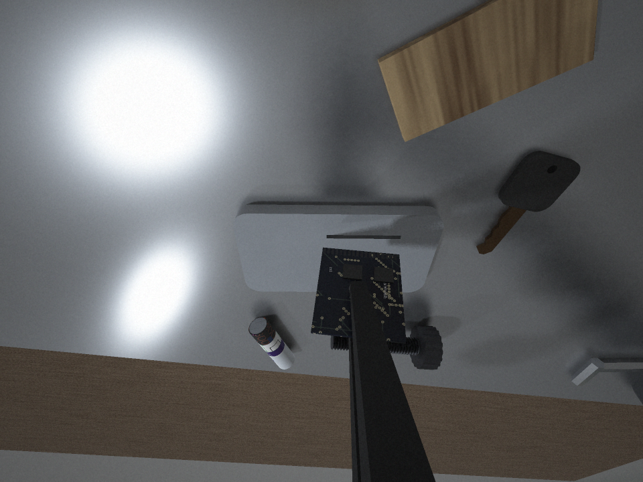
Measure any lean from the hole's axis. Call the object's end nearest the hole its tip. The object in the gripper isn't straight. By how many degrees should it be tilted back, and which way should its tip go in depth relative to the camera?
5°, tip away from the camera
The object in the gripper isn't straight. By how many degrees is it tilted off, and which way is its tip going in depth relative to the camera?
5°, tip toward the camera
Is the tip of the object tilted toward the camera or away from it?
toward
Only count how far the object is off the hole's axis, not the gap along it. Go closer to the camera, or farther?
Closer.
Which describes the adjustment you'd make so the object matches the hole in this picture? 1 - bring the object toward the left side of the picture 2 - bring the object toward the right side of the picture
2
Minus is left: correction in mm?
3 mm
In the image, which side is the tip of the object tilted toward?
Right
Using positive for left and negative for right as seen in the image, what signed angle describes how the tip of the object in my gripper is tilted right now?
-7°
